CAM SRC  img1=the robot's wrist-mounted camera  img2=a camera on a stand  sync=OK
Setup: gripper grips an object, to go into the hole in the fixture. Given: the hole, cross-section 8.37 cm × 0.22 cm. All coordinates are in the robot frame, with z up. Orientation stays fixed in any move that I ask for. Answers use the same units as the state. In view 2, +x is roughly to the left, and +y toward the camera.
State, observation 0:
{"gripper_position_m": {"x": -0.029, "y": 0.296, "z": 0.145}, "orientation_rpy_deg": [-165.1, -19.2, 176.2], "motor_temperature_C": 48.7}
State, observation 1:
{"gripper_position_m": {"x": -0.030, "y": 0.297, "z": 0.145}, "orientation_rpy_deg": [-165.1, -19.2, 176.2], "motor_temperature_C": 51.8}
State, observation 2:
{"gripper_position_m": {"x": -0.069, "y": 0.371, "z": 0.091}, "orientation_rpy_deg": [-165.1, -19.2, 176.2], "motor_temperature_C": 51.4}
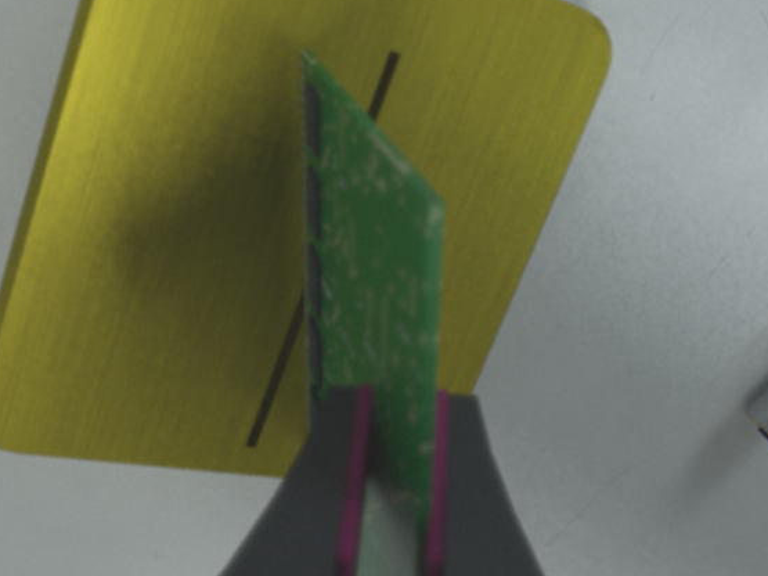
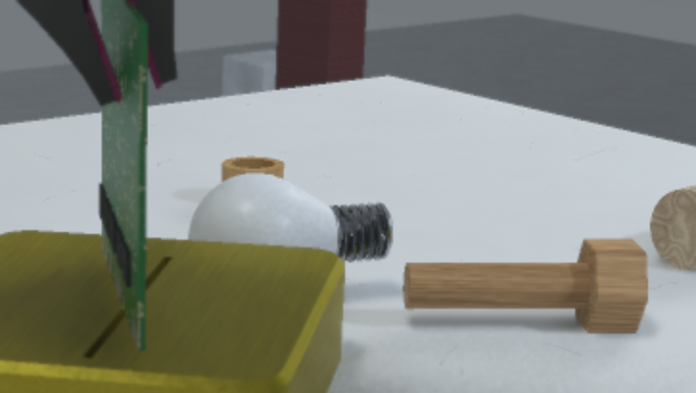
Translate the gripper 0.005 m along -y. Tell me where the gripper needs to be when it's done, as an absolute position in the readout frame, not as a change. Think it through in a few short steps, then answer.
Now at {"x": -0.069, "y": 0.371, "z": 0.091}
Move by {"x": 0.000, "y": -0.005, "z": 0.000}
x: -0.069 + 0.000 = -0.069
y: 0.371 - 0.005 = 0.366
z: 0.091 + 0.000 = 0.091
So: {"x": -0.069, "y": 0.366, "z": 0.091}
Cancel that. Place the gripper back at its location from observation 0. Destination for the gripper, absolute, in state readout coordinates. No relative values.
{"x": -0.029, "y": 0.296, "z": 0.145}
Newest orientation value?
[-165.1, -19.2, 176.2]
